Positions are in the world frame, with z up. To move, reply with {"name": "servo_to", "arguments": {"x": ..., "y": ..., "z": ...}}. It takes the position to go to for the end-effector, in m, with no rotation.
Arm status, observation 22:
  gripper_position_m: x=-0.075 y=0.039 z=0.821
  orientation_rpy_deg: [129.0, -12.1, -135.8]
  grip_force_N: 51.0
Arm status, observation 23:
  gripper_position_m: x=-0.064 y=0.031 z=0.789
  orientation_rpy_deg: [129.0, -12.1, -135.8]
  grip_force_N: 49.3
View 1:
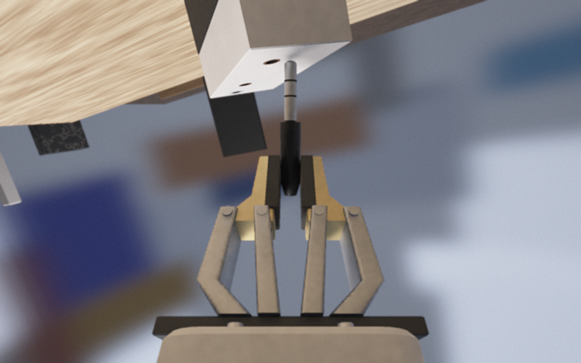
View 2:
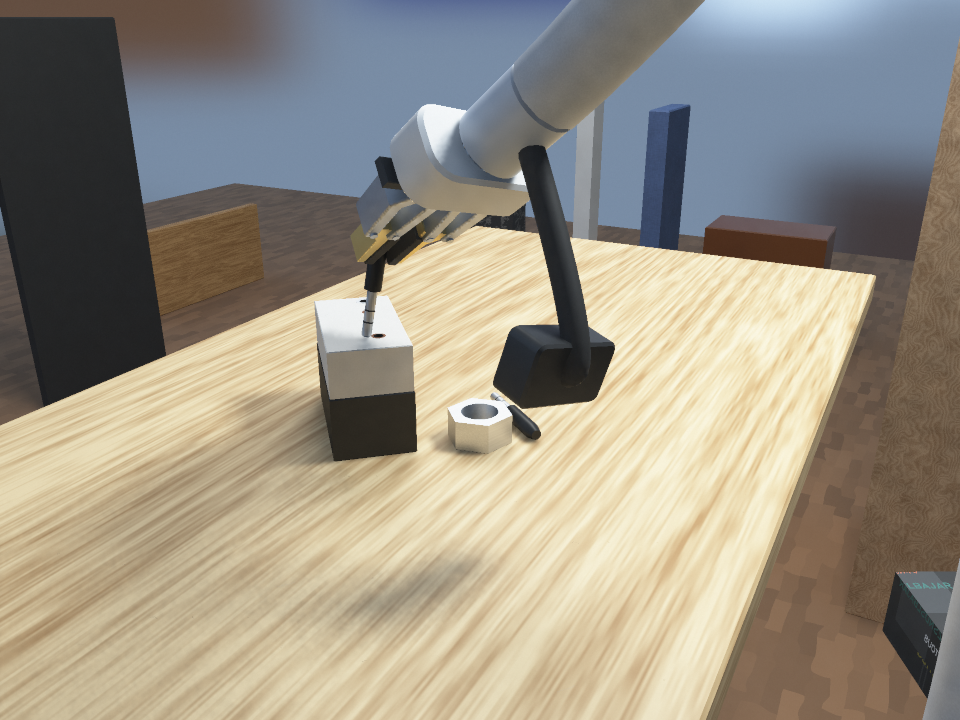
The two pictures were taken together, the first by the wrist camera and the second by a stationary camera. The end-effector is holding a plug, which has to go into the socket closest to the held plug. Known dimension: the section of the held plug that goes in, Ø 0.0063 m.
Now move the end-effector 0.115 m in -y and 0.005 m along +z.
{"name": "servo_to", "arguments": {"x": -0.064, "y": -0.084, "z": 0.794}}
